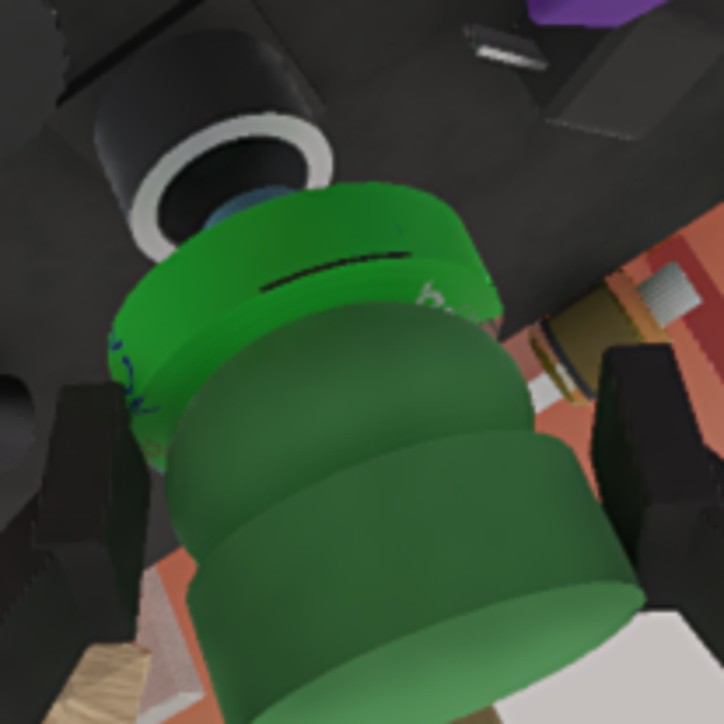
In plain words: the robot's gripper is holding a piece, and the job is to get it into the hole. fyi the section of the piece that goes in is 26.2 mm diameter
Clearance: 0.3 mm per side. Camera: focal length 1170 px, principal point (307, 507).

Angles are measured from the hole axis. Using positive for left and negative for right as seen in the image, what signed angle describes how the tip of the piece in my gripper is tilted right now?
-3°
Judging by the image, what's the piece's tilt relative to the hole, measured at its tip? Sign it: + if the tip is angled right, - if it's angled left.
3°
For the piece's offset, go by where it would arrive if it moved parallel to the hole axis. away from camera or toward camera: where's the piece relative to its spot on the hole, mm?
toward camera, 8 mm
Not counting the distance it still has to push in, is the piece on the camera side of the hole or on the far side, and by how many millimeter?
On the camera side, 8 mm.
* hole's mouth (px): (233, 197)
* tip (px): (257, 228)
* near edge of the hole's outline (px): (210, 150)
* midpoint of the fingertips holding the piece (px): (364, 418)
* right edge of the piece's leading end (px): (311, 204)
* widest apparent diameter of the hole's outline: 157 px
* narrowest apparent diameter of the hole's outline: 98 px
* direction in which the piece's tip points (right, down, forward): [-0.33, -0.86, 0.38]
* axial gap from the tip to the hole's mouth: 14 mm
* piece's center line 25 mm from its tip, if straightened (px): (317, 353)
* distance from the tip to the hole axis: 8 mm
